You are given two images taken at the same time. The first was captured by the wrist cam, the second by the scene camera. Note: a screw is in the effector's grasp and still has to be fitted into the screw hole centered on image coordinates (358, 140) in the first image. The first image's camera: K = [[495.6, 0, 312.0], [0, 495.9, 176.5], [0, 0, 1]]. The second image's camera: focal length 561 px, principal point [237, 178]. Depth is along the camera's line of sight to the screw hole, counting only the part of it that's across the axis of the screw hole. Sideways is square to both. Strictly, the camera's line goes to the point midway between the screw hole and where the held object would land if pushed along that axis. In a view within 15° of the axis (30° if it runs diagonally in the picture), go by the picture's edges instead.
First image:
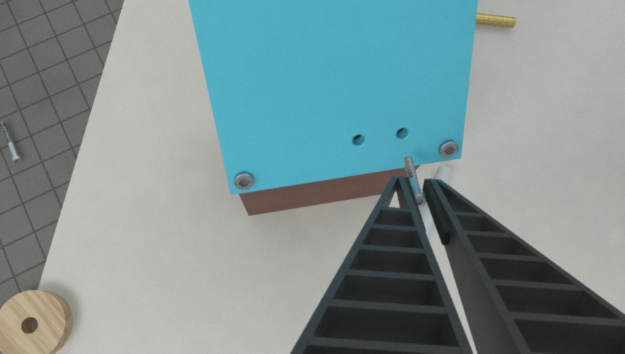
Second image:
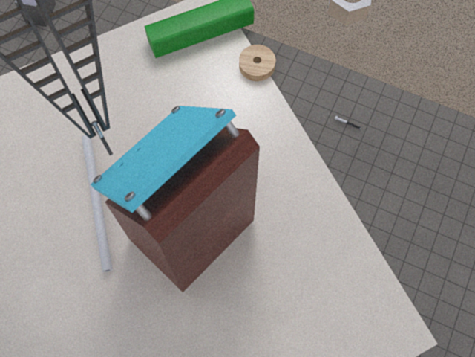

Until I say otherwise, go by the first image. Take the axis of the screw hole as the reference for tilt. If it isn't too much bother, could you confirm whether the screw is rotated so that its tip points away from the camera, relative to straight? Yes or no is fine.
Yes
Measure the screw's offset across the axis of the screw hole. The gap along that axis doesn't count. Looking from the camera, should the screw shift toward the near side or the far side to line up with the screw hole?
Near side
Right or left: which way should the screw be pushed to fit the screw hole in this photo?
It should be pushed to the left.
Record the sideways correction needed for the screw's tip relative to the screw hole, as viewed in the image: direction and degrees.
Left, 8.6°
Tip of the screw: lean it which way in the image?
Left
